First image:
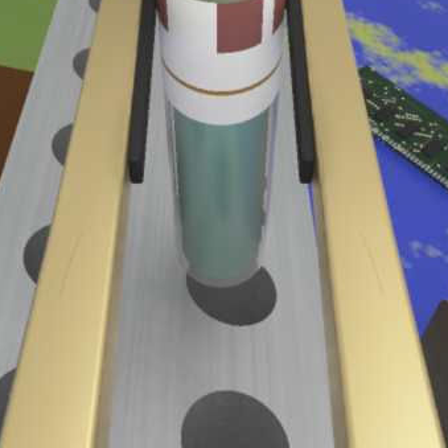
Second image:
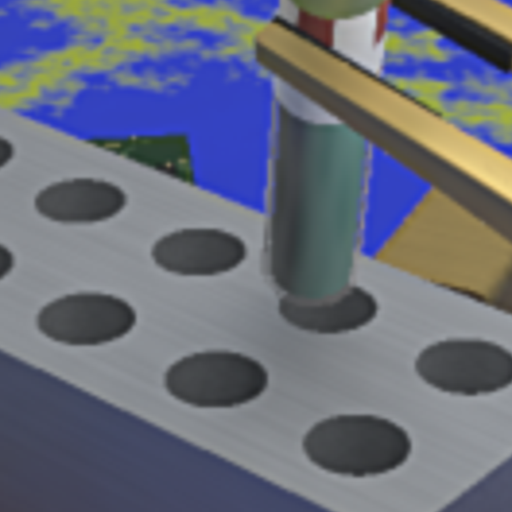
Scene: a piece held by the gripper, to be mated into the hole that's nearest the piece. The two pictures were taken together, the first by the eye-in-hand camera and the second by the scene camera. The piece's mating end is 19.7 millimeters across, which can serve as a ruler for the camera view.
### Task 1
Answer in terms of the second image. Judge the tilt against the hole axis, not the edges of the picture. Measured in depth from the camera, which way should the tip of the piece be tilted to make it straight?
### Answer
Toward the camera
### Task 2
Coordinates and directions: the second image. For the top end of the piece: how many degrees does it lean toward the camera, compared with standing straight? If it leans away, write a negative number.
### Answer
+21°
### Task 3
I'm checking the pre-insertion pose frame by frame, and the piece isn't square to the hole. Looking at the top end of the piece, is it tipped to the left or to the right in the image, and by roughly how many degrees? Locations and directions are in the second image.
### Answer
To the right, about 3°
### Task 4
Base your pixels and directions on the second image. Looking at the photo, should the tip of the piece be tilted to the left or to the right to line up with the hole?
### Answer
To the right.
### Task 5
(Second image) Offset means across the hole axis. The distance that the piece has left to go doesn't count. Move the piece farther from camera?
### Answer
Yes
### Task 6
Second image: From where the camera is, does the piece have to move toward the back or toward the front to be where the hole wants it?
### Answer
back
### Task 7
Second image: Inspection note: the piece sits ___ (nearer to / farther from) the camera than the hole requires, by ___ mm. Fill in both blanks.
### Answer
Nearer to, 3.4 mm
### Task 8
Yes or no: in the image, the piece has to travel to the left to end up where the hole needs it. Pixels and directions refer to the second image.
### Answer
No
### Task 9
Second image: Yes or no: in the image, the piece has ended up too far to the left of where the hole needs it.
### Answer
Yes
